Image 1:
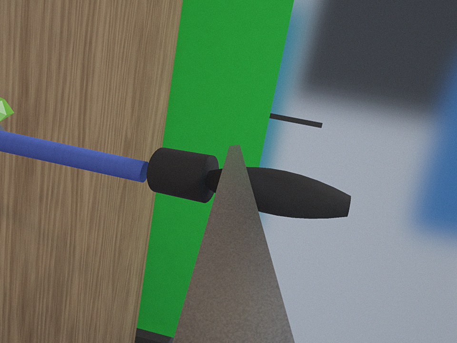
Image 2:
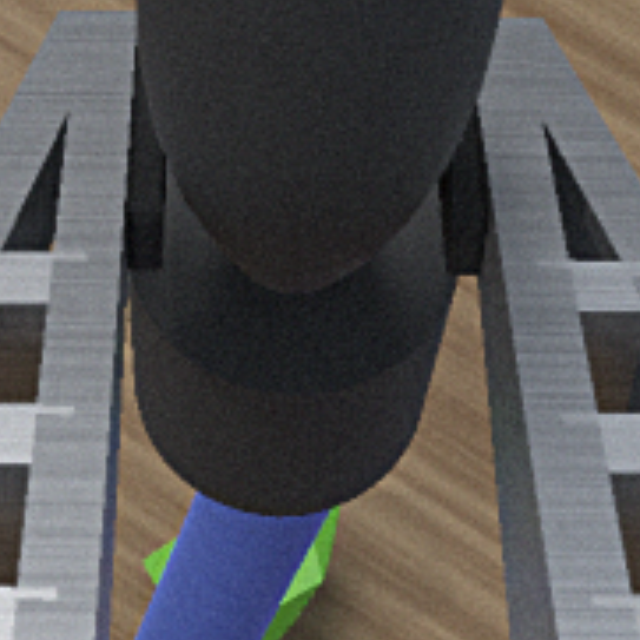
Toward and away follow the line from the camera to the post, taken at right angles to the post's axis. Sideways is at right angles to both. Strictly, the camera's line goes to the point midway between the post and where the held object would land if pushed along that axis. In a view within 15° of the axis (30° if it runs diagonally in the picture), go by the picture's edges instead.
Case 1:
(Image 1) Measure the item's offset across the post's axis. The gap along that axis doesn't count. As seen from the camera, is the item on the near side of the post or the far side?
near
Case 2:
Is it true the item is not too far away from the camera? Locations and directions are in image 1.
Yes
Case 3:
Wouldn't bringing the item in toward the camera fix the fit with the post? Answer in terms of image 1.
No
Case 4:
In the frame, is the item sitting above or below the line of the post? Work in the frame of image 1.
Above
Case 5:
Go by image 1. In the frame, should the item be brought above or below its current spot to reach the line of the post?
Below
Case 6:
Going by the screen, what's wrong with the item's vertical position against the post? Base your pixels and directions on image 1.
It's high
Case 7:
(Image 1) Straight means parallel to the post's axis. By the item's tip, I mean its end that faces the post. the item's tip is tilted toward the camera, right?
no
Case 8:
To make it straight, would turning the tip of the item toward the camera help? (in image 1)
Yes
